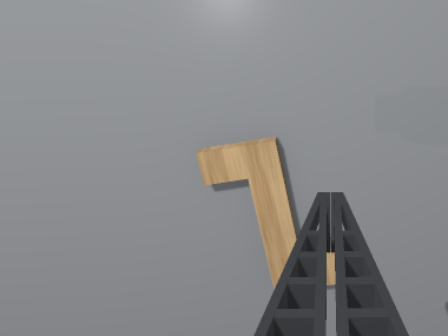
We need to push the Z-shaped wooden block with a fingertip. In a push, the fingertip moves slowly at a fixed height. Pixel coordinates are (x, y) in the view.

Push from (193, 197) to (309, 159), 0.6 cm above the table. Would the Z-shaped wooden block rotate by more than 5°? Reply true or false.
true
